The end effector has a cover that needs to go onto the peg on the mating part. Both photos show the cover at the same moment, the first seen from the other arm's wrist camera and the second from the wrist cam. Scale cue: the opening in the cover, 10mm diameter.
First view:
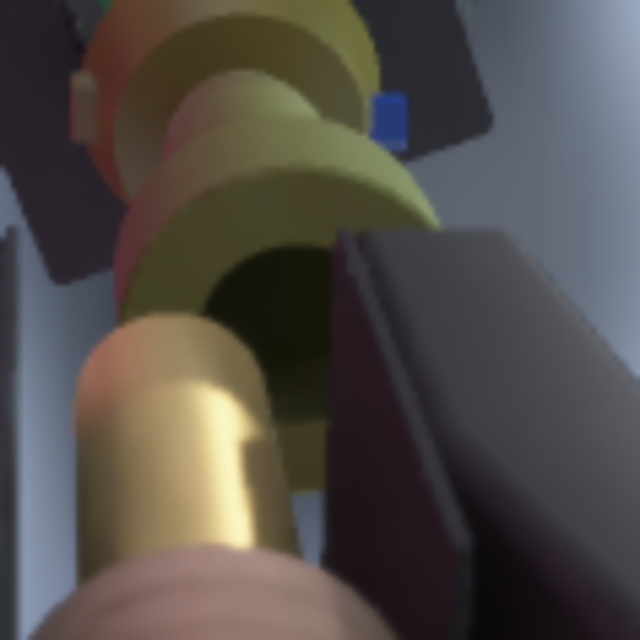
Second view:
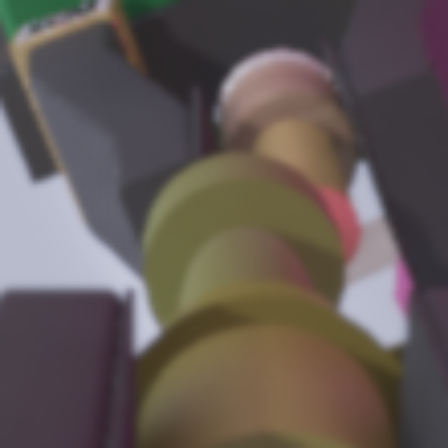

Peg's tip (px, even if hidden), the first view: (168, 389)
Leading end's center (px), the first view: (294, 335)
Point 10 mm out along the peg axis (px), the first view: (160, 323)
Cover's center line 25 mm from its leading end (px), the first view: (256, 197)
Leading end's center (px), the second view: (241, 246)
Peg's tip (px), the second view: (313, 240)
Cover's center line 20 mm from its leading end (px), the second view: (248, 311)
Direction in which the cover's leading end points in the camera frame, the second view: [0.00, -0.33, 0.95]
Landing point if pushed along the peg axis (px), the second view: (240, 241)
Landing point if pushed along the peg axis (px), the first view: (298, 346)
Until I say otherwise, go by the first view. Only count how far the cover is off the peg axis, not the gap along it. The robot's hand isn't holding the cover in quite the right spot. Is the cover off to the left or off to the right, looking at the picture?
It's off to the right.
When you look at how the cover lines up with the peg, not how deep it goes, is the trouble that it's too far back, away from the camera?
No
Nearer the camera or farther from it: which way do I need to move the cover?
Farther from it.
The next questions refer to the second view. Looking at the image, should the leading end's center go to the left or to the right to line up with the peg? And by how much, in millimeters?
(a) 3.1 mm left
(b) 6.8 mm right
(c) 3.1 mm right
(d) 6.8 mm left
b
